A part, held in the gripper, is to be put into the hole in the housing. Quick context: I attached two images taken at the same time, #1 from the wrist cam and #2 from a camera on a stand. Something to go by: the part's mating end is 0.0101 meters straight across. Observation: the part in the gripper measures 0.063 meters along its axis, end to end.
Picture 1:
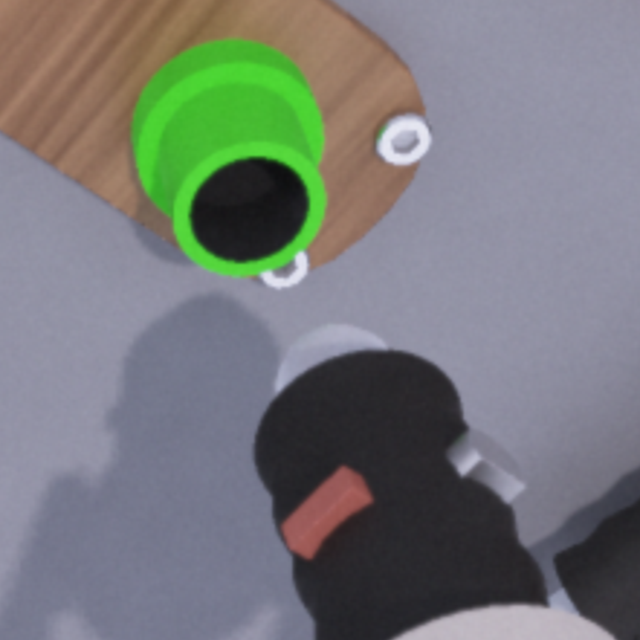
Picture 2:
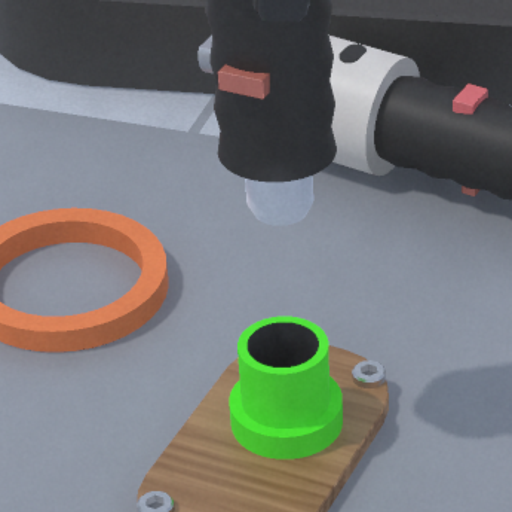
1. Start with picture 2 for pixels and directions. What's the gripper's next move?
Swing the part's back end 2.2 degrees to the near side, pivoting on its tip. Move the part 0.7 mm left and 3.5 mm to the near side. Then guide it straight in.

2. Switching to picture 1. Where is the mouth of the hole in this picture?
(249, 210)

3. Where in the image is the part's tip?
(329, 363)

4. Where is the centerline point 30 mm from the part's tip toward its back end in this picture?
(420, 594)

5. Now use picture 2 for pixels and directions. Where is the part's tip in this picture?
(280, 210)

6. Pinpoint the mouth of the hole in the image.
(283, 344)

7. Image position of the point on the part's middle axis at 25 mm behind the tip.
(271, 59)

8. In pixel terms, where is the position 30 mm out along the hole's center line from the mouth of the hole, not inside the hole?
(274, 185)

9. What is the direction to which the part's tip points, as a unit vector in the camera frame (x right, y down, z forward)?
[-0.01, 0.73, 0.68]

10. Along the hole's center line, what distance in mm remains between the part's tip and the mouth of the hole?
23.0 mm

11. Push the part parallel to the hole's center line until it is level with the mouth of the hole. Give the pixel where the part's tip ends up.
(286, 330)

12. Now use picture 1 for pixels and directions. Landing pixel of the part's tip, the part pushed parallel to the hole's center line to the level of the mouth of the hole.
(282, 222)
